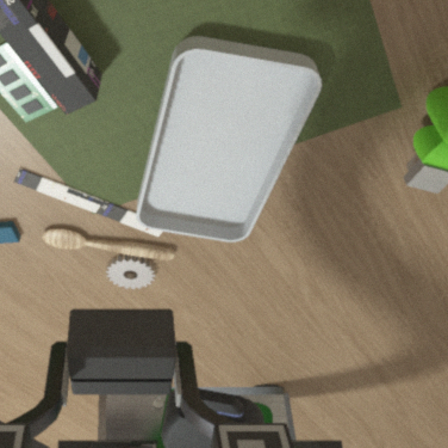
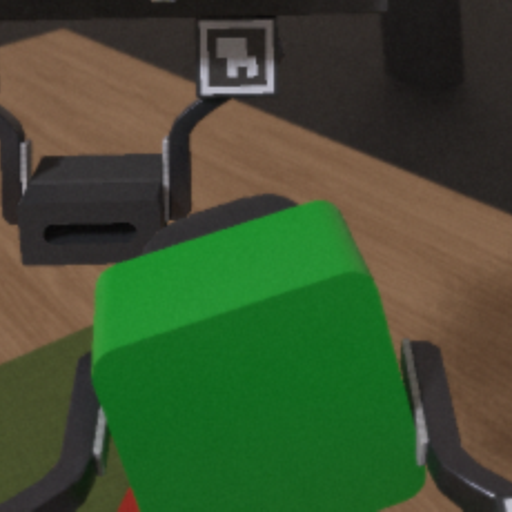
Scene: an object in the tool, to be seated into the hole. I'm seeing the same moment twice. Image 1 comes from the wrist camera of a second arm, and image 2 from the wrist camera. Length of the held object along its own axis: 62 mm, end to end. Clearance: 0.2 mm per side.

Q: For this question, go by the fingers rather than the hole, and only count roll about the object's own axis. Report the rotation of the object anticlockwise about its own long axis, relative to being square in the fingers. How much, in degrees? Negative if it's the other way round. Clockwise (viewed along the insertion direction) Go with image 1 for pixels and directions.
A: 14
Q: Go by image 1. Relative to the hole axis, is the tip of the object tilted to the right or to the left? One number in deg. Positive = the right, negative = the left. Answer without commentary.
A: -8
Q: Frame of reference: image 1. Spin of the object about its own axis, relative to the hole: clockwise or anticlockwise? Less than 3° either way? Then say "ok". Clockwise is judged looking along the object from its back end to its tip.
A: Anticlockwise
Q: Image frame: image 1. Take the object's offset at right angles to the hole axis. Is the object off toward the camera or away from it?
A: toward
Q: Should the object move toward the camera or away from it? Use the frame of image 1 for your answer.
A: away
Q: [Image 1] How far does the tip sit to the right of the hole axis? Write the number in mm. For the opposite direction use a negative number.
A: 26.9
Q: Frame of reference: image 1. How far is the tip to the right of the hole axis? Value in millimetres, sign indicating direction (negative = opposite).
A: 26.9
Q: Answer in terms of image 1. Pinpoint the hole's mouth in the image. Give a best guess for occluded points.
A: [121, 370]
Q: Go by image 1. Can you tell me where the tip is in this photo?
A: [211, 396]
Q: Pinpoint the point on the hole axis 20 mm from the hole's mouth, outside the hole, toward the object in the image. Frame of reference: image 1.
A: [121, 399]
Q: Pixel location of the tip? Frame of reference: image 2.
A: [219, 212]
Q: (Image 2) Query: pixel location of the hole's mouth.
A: [90, 233]
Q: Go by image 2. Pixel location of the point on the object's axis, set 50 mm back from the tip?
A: [254, 371]
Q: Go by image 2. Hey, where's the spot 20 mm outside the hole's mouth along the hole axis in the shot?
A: [72, 290]
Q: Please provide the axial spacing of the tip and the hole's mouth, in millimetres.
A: 3.5 mm
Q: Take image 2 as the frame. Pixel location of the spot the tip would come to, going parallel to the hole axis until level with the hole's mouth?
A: [219, 203]
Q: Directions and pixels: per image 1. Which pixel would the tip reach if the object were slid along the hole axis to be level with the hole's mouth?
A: [213, 391]
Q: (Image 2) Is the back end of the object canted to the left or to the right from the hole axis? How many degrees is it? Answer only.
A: Right, 7°
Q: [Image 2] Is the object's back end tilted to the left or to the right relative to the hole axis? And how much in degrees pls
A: Right, 7°
